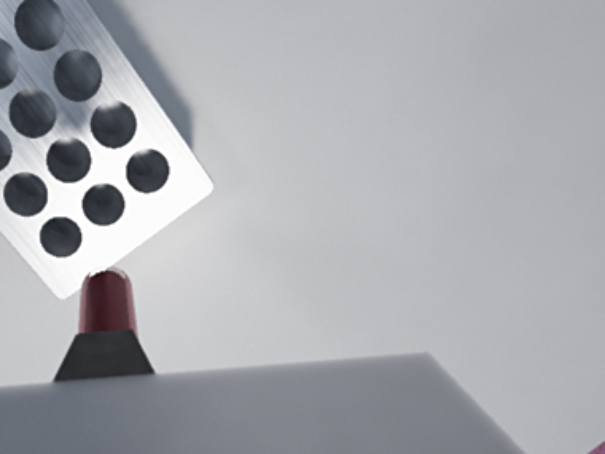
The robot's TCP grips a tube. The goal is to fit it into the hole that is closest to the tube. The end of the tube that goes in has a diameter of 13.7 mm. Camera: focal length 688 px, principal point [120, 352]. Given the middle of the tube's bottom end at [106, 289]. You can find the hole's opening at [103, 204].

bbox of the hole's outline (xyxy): [80, 182, 125, 226]
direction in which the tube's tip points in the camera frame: [-0.03, -0.45, 0.89]
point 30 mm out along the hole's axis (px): [104, 227]

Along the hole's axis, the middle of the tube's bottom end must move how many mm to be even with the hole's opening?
Hard to tell from nearly end-on: probably 74 to 102 mm. A side view would help.
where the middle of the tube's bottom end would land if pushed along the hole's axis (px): [102, 203]

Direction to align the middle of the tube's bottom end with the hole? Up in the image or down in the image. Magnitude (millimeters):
0.7 mm down

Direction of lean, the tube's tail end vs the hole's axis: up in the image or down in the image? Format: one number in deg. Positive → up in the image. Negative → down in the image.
0
